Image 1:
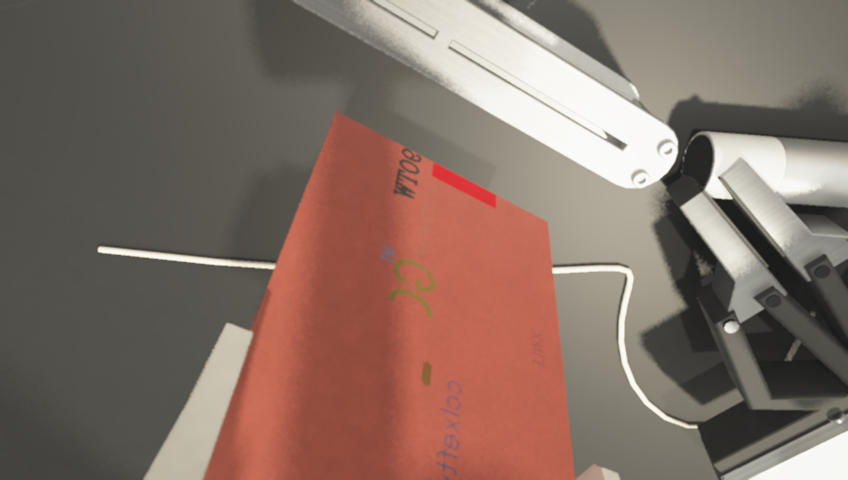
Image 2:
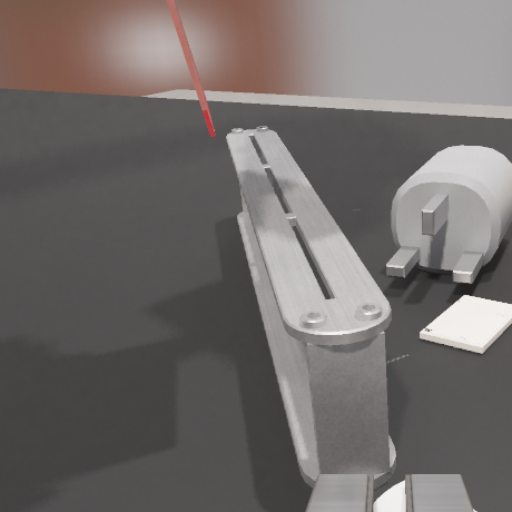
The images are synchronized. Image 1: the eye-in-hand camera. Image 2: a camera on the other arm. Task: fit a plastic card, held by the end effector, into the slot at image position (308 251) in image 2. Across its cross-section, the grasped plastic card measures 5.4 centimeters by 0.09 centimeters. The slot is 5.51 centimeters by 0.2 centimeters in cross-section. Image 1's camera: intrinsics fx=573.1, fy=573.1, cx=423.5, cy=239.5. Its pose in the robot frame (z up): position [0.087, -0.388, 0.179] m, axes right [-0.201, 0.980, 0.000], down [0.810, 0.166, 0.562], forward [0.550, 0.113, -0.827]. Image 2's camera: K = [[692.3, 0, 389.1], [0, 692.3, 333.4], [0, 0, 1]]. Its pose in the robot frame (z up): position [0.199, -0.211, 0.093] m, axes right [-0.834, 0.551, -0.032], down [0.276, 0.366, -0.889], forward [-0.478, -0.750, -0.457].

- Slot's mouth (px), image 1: (542, 98)
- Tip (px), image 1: (447, 170)
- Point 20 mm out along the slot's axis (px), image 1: (557, 130)
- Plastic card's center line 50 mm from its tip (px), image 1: (428, 358)
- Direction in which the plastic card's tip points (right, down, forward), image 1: [0.09, -0.68, 0.73]
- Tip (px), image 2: (208, 115)
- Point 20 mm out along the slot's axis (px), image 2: (300, 165)
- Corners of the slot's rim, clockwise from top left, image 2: (287, 218), (295, 217), (335, 296), (325, 298)
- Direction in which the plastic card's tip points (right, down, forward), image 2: [0.20, 0.85, 0.49]
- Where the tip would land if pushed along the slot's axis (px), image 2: (226, 235)
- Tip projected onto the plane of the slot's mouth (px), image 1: (443, 119)
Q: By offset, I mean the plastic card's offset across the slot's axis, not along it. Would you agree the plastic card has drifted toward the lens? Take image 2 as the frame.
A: No
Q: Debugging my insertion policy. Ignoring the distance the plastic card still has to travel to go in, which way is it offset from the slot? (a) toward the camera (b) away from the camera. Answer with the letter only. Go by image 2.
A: b
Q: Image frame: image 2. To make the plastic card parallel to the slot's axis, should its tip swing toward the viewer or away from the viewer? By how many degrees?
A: Toward, 1°
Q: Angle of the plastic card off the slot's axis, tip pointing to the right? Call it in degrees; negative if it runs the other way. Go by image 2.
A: 10
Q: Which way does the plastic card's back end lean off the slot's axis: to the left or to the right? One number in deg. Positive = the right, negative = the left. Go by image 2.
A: -10
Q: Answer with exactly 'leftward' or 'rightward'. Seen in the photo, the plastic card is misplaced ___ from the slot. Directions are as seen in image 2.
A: leftward
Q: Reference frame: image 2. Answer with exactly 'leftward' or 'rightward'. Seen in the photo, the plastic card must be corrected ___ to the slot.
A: rightward
